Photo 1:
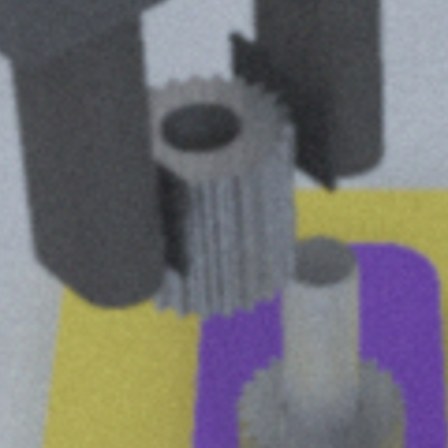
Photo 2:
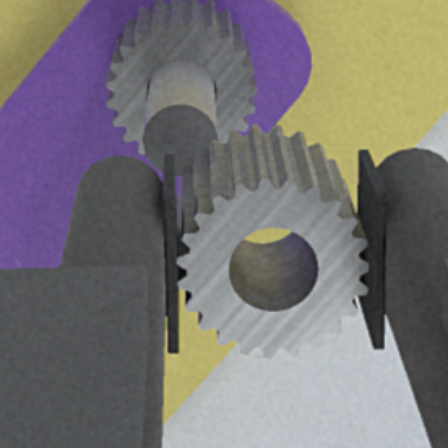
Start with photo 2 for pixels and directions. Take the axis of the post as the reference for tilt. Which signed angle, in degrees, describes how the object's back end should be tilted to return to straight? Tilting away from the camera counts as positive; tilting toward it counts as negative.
-1.5°

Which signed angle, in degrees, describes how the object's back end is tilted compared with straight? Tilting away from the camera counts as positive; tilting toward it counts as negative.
+1.5°

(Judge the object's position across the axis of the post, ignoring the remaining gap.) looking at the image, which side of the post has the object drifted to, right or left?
right

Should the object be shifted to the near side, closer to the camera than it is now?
Yes

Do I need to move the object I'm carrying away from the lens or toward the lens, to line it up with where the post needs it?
I need to move it toward the lens.

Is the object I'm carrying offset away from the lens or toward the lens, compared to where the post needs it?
It's offset away from the lens.
